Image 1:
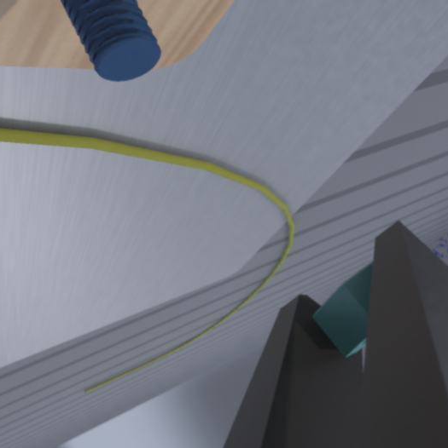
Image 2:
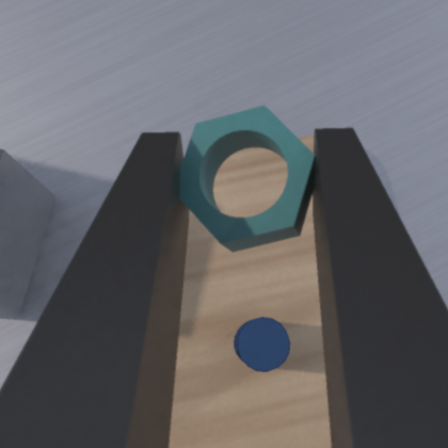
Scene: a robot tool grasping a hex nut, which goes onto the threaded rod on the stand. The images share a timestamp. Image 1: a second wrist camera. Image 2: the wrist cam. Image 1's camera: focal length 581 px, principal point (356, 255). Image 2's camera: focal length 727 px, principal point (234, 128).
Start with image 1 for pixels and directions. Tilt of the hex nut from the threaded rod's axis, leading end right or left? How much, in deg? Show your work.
Leading end at (354, 283)
10 mm back along its center line: (403, 342)
If it were straight, that would be at (390, 350)
The difference has a component of 14.9 px right
At about 7.64 px/mm, that's 14.9 / 7.64 = 2.0 mm
Its rear end leans asin(2.0 / 10) = 12° that way, so its leading end points left
=> Left, 12°
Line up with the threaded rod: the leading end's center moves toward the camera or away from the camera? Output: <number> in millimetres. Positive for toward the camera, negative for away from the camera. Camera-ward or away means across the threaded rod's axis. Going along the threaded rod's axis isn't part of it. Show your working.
Leading end at (354, 283), threaded rod at (130, 62)
Gap along the axis ≈ 34.1 mm
Pushed straight on, it lands at (238, 68)
Its miss has a component of 51.6 px away from the camera
Scale that way ≈ 4.11 px/mm
Offset = 51.6 / 4.11 = 12.6 mm
=> +12.6
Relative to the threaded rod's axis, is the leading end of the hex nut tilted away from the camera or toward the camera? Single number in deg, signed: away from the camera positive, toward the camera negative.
+6
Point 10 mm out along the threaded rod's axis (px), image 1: (168, 136)
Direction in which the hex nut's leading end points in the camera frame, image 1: [-0.64, -0.75, 0.18]
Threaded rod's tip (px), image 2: (264, 344)
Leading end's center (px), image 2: (253, 187)
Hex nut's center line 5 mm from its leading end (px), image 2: (245, 176)
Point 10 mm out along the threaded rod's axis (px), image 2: (269, 345)
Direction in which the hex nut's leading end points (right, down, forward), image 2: [0.18, 0.29, 0.94]
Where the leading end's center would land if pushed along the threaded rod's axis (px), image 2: (241, 230)
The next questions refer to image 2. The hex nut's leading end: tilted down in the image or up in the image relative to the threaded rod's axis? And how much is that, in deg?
Down, 1°
